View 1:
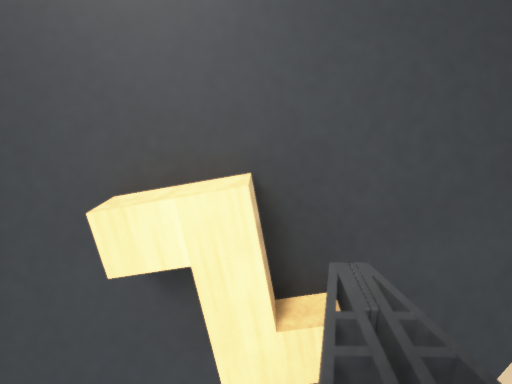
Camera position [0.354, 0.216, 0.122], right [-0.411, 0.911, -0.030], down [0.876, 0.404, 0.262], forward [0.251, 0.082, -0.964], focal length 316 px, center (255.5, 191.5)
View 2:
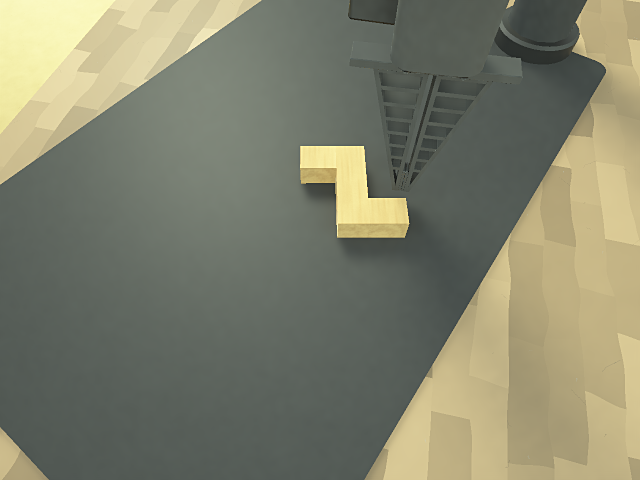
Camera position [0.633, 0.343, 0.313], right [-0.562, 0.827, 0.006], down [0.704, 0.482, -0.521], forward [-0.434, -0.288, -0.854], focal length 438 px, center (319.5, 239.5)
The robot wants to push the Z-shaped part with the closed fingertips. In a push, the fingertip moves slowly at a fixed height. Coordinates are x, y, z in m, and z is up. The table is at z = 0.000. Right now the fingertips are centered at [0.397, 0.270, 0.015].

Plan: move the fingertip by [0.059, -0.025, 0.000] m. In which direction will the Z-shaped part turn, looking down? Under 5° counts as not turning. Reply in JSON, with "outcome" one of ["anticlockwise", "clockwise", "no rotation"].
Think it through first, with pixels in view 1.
The push goes from [347, 274] to [224, 366].
In view 1, it goes mostly left.
The center of mass is at [237, 284]. Projected to the push's height, it's at [236, 291].
The push's line passes below the center of mass.
Pushing left, below the center of mass, turns it clockwise.
Answer: {"outcome": "clockwise"}
